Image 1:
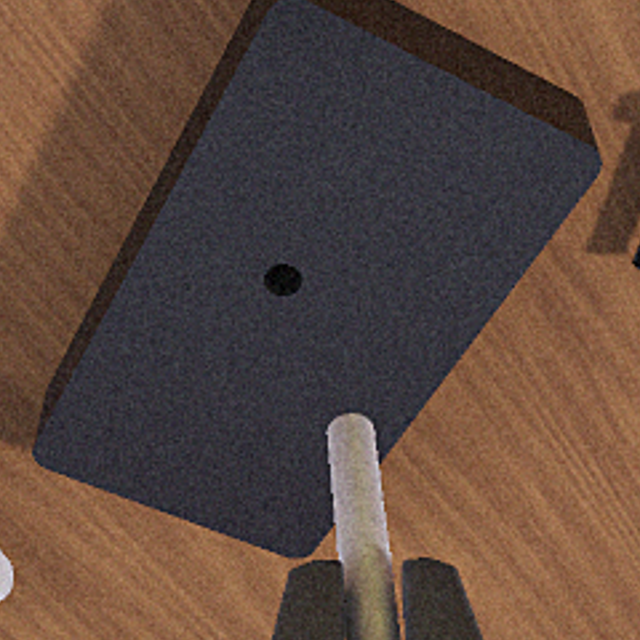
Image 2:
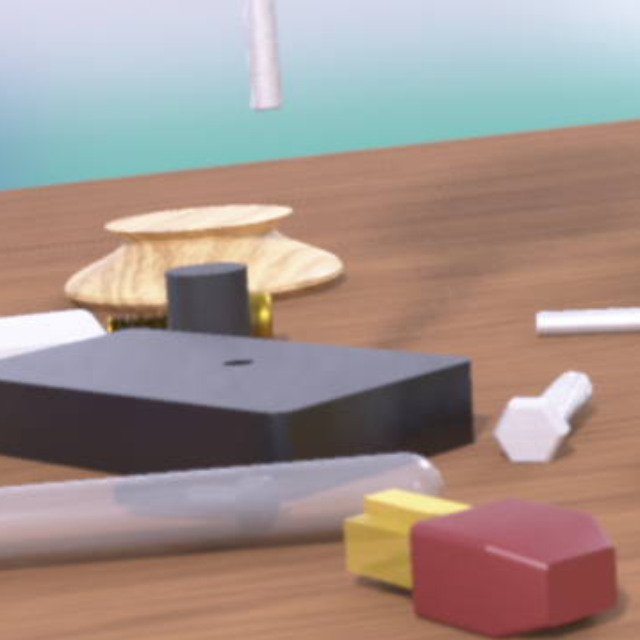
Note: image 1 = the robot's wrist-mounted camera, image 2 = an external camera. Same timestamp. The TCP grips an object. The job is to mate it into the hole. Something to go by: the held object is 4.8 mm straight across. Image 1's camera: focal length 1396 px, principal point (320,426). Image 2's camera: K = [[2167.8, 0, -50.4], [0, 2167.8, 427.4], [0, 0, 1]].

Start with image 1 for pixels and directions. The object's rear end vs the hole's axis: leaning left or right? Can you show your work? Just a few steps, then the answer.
Leading end at (350,429)
20 mm back along its center line: (365,570)
If it were straight, that would be at (356,570)
The difference has a component of 9.4 px right
At about 10.89 px/mm, that's 9.4 / 10.89 = 0.9 mm
Its rear end leans asin(0.9 / 20) = 3° that way, so its leading end points left
So: Right
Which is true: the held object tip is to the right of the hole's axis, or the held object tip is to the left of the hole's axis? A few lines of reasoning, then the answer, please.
Leading end at (350,429), hole at (282,280)
Gap along the axis ≈ 41.9 mm
Pushed straight in, it lands at (340,214)
Its miss has a component of 58.7 px right
Scale that way ≈ 7.82 px/mm
Offset = 58.7 / 7.82 = 7.5 mm
So: Right
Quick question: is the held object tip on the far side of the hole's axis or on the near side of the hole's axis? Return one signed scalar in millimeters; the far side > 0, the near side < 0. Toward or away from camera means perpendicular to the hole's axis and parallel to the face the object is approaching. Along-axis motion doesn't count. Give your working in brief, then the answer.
Image 1: leading end at (350,429), hole at (282,280)
Image 2: leading end at (267,108), hole at (238,362)
Let g be the gap along the axis, d the offset away from image 1's camera, and s the offset to the right in image 1
s ≈ 7.5 mm
In image 1 it looks 15.2 mm out along the axis: 0.56 g + 0.83 d - 0.03 s = 15.2
In image 2 it looks 39.4 mm out along the axis: 0.98 g + 0.05 d - 0.17 s = 39.4
Solving: g = 42.0 mm, d = -9.8 mm
So: -9.8
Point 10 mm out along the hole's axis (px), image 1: (282,325)
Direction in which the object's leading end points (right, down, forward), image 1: [-0.06, -0.64, 0.77]
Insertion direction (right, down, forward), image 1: [-0.01, -0.65, 0.76]
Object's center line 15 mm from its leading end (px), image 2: (260,11)
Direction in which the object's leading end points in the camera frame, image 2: [0.11, 0.97, 0.24]
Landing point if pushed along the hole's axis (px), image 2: (285,370)
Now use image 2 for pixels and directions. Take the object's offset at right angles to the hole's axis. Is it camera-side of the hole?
Yes.
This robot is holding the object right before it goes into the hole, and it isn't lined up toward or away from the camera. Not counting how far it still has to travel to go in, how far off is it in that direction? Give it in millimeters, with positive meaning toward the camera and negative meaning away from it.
+9.9 mm
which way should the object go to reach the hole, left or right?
left
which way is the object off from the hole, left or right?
right
